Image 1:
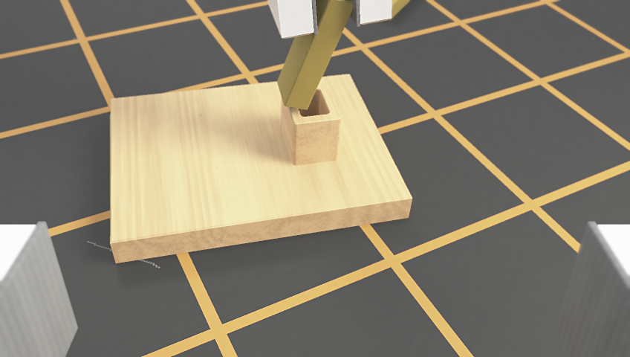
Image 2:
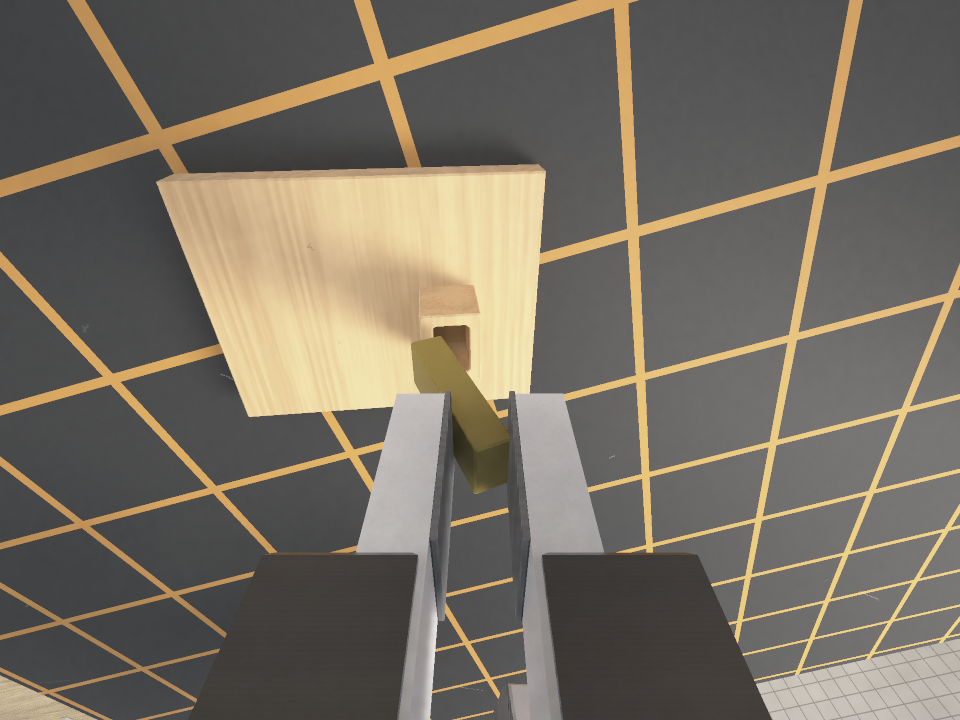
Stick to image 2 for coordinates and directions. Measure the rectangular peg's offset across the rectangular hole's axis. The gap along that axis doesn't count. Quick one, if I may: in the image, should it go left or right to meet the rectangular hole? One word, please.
right

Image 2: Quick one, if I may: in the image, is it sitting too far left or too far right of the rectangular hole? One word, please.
left

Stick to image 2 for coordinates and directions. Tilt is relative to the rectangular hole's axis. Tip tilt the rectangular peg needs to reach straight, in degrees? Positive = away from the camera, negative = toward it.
+3°

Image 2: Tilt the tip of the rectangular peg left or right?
Right

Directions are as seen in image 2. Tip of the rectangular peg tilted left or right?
Left
